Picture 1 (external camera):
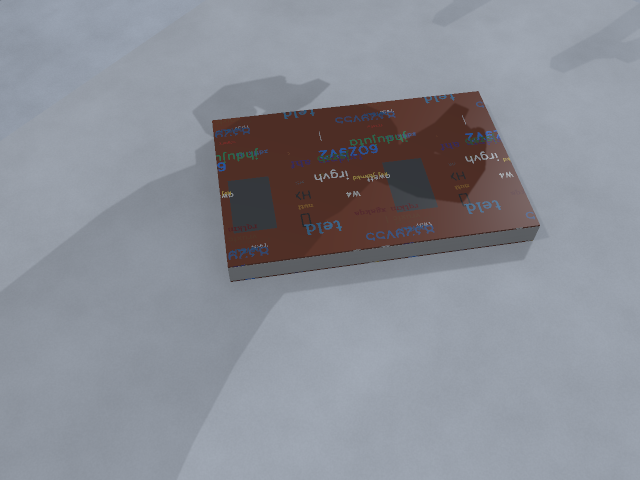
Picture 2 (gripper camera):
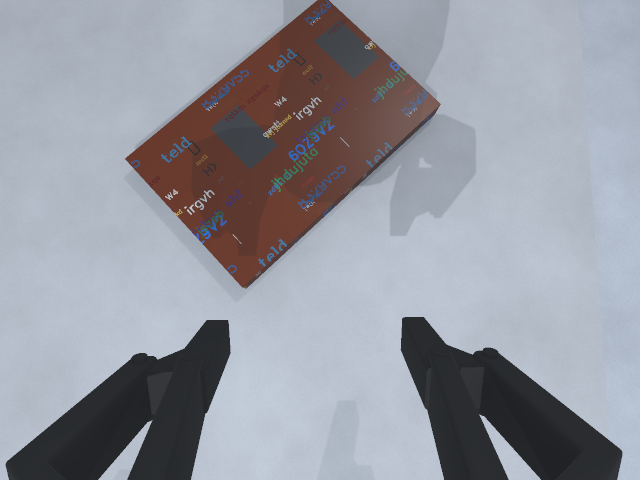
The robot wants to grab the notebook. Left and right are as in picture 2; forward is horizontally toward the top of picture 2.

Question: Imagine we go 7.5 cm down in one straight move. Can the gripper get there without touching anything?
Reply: No.
